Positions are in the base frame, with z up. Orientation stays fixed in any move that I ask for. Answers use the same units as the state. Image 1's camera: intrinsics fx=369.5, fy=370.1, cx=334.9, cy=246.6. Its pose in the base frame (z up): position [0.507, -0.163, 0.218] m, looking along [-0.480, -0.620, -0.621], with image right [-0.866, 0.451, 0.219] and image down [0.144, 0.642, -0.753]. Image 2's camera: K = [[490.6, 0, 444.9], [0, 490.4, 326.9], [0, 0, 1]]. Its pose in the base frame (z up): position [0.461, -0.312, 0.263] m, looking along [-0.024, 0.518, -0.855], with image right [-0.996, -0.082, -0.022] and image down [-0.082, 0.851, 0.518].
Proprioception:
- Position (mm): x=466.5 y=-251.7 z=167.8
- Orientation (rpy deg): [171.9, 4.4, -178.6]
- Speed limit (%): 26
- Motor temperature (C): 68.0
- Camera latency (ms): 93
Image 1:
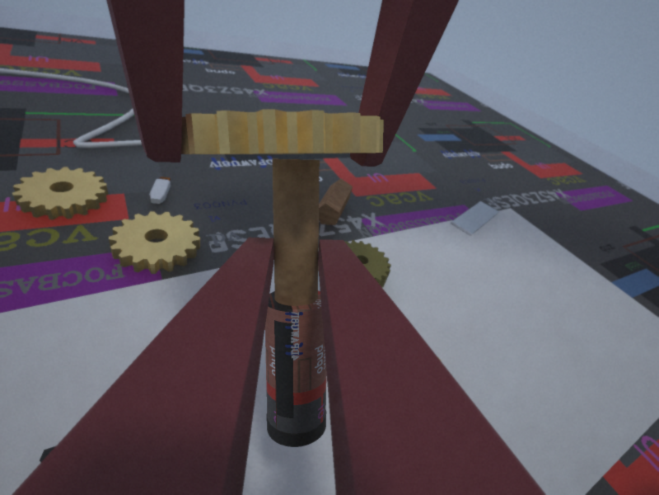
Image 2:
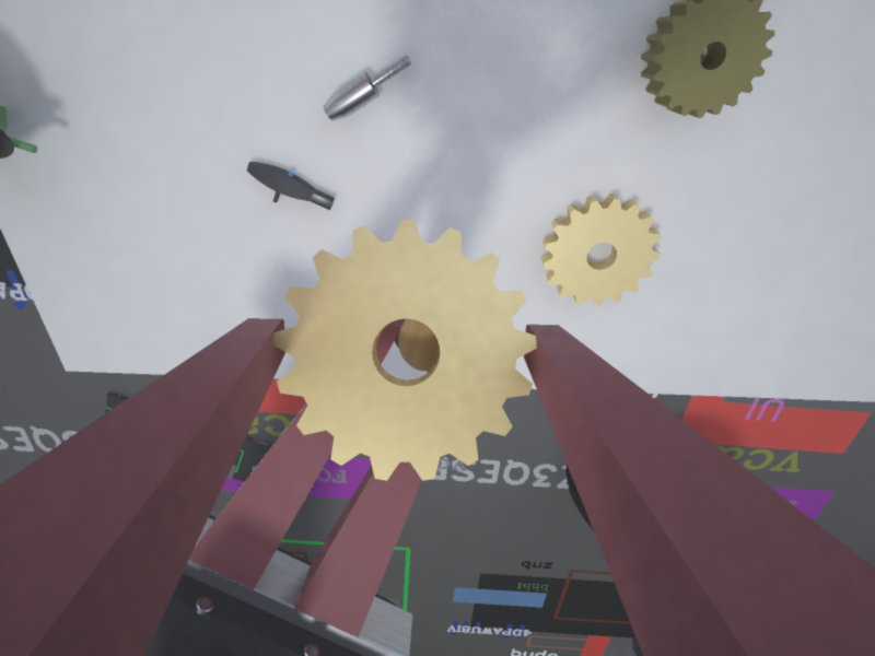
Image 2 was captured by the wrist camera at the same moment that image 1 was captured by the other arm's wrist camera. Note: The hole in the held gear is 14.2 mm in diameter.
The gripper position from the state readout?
x=466.5 y=-251.7 z=167.8
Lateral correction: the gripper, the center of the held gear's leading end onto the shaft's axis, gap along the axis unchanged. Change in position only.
x=-4.5 y=-1.4 z=-1.0
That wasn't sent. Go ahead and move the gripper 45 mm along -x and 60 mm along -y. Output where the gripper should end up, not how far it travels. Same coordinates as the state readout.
x=421.5 y=-311.7 z=167.8
